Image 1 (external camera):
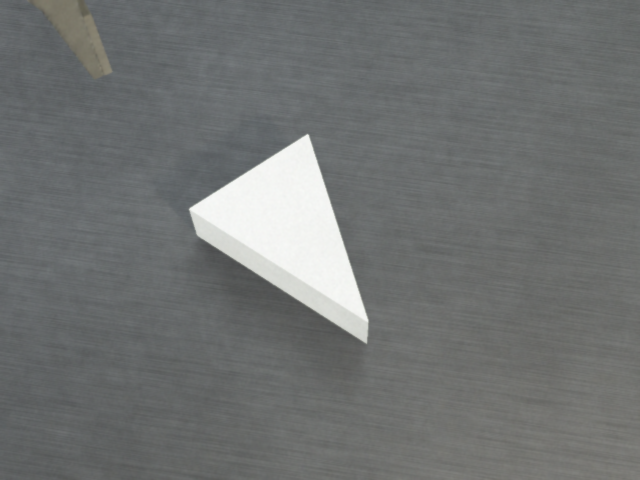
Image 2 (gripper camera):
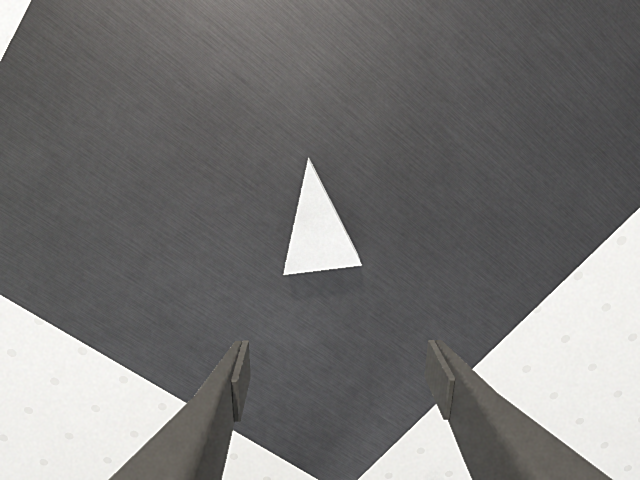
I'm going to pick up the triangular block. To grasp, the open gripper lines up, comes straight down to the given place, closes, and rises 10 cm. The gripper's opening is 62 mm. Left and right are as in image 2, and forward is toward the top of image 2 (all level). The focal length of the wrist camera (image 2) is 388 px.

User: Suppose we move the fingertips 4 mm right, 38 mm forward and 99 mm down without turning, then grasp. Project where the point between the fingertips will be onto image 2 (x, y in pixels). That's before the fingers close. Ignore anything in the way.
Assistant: (335, 197)

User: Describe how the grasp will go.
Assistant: The fingers miss it, and close on air.

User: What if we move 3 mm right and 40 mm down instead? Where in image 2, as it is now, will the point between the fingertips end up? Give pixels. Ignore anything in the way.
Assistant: (339, 305)

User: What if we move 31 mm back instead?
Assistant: (335, 428)

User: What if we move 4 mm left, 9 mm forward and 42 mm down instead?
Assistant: (322, 286)

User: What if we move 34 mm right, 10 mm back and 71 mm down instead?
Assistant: (392, 296)
